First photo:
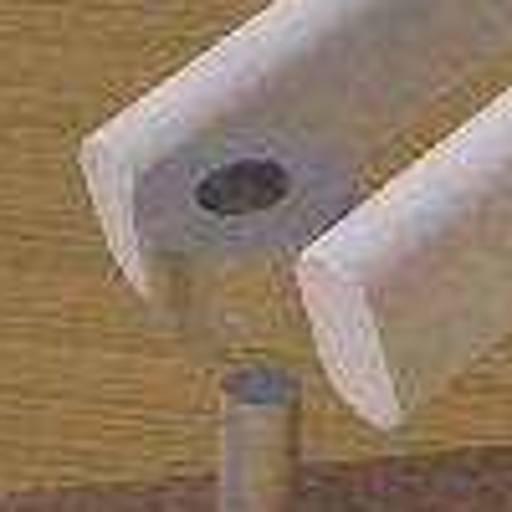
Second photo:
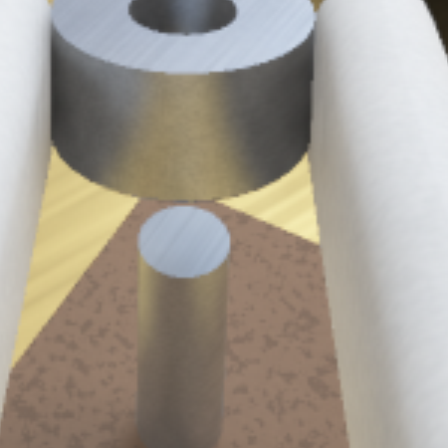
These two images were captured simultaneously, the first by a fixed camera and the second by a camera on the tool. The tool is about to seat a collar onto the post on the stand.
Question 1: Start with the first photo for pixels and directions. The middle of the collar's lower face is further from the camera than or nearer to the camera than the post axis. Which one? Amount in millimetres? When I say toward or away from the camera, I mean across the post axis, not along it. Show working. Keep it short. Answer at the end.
The first photo: bottom at (262, 283), post at (261, 385)
The second photo: bottom at (180, 133), post at (184, 241)
Let g be the gap along the axis, d the offset away from the first photo's camera, and s the offset to the right in the first photo
s ≈ -0.2 mm
In the first photo it looks 8.1 mm out along the axis: 0.89 g + 0.46 d = 8.1
In the second photo it looks 7.0 mm out along the axis: 0.69 g - 0.48 d - 0.55 s = 7.0
Solving: g = 9.5 mm, d = -0.7 mm
Final answer: nearer, 0.7 mm
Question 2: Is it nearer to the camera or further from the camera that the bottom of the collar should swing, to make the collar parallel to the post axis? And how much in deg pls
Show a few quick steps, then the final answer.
If it were straight, the collar would be seen about 64° from end-on
It's seen about 55° from end-on
Its upper end leans 64 - 55 = 9° nearer to the camera, so its bottom points further from the camera
Final answer: nearer, 9 degrees
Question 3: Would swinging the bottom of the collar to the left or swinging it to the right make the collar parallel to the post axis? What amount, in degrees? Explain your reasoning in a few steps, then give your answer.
Bottom at (262, 283)
10 mm back along its center line: (242, 180)
If it were straight, that would be at (266, 169)
The difference has a component of 23.1 px to the left
At about 12.69 px/mm, that's 23.1 / 12.69 = 1.8 mm
Its upper end leans asin(1.8 / 10) = 10° that way, so its bottom points to the right
Final answer: left, 10 degrees
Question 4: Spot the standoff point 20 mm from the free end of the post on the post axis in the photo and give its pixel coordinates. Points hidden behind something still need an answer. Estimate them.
(268, 160)
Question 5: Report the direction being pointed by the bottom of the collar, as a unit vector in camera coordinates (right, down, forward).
[0.13, 0.86, 0.49]
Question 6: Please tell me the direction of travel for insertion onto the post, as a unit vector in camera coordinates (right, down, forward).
[-0.05, 0.94, 0.34]
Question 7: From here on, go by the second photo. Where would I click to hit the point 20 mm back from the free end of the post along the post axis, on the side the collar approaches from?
(189, 21)
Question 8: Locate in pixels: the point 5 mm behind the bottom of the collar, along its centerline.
(181, 67)
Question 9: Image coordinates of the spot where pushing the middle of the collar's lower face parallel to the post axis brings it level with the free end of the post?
(178, 234)
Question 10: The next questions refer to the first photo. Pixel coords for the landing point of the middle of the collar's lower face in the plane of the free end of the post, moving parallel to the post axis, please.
(259, 390)
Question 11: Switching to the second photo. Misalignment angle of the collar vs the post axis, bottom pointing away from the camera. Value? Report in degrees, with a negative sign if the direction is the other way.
-14
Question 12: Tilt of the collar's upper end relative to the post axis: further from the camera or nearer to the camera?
further
